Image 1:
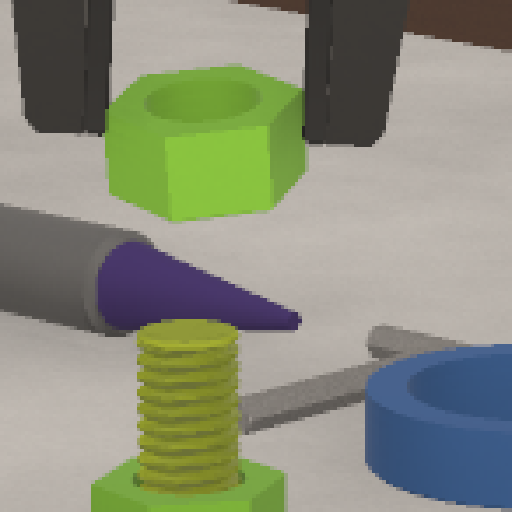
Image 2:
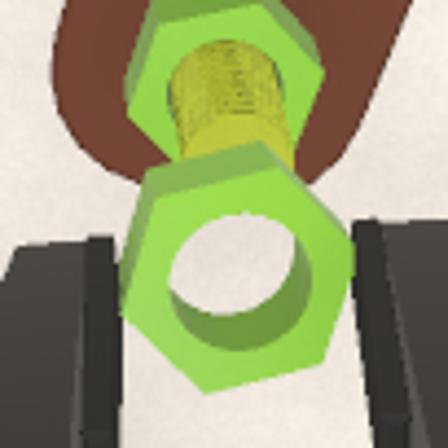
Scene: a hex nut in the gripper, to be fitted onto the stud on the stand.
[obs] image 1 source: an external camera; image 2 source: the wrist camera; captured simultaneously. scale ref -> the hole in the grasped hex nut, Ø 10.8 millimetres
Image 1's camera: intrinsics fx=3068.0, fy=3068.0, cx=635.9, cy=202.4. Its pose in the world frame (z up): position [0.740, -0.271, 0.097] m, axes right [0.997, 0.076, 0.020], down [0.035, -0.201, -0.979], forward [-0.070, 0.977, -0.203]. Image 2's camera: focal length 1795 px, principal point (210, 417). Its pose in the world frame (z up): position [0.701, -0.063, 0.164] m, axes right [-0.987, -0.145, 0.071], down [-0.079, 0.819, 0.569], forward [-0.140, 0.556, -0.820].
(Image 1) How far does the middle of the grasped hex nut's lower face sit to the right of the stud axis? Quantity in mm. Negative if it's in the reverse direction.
2.1

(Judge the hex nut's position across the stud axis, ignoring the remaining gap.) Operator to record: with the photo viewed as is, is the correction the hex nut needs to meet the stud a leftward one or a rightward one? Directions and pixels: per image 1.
Leftward

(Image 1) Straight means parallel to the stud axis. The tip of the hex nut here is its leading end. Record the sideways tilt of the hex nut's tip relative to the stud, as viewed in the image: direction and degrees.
Right, 4°

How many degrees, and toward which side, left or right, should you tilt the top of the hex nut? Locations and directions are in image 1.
4 degrees, right

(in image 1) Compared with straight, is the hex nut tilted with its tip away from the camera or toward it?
It's tilted with its tip away from the camera.

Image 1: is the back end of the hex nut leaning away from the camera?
no
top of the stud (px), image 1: (187, 330)
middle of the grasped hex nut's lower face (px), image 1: (209, 184)
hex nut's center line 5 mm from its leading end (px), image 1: (205, 135)
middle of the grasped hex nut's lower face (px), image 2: (226, 249)
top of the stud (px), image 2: (238, 166)
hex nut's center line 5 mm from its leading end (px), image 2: (235, 269)
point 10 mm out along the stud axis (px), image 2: (248, 222)
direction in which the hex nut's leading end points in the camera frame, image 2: [-0.12, -0.38, 0.92]
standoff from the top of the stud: 14.0 mm
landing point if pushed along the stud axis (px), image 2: (214, 169)
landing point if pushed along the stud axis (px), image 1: (210, 330)

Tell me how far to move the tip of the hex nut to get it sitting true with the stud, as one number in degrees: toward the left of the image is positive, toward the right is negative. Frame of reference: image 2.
-5°
